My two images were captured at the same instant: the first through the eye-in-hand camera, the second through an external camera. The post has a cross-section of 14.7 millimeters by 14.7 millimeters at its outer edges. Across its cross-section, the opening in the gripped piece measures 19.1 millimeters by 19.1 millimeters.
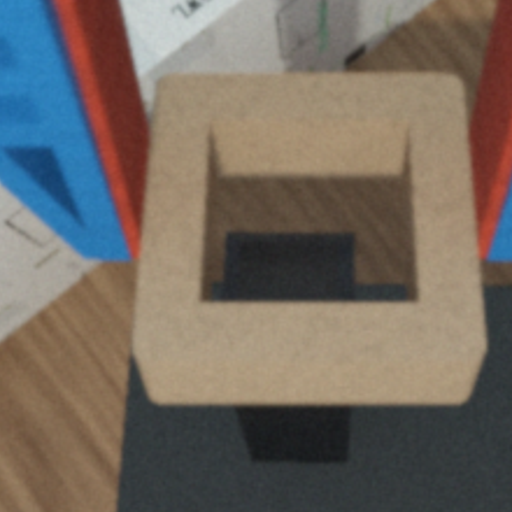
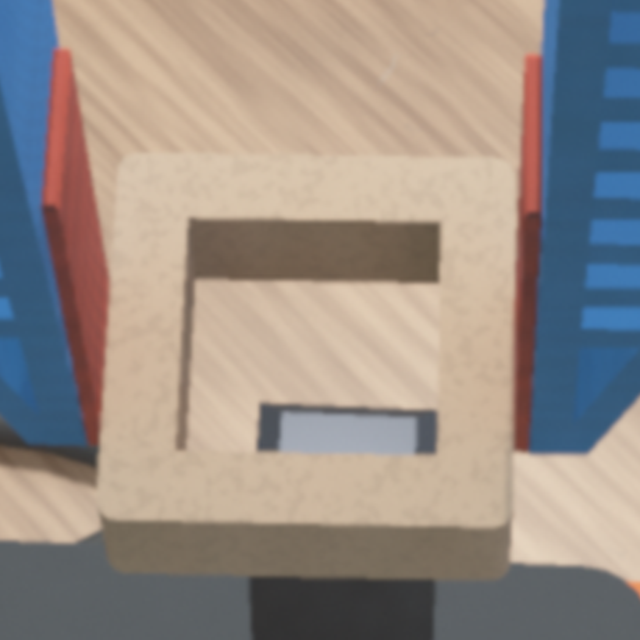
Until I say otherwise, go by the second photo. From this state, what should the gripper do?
Tilt the gripped piece's back end 6.1° to the far side, pivoting on its leading end. Shift the gripped piece 2.4 mm right. Then push it straight on.
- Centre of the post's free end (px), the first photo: (288, 288)
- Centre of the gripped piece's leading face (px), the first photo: (309, 259)
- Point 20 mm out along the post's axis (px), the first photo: (280, 215)
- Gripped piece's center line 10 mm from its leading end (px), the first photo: (309, 209)
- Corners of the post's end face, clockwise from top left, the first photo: (241, 241), (337, 242), (337, 336), (236, 335)
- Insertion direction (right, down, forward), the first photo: [0.02, 0.43, 0.90]
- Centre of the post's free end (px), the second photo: (346, 473)
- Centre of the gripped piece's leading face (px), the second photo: (314, 393)
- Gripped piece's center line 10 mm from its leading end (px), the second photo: (310, 337)
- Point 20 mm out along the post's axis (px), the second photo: (345, 340)
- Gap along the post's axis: 10.8 mm
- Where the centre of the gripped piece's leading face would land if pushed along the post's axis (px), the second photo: (315, 464)
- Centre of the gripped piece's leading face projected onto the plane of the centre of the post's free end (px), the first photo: (310, 295)
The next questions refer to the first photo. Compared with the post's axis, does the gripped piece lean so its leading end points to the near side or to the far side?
Near side
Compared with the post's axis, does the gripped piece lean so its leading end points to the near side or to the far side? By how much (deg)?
Near side, 6.1°
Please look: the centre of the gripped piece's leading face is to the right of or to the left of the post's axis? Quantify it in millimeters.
Right, 2.4 mm
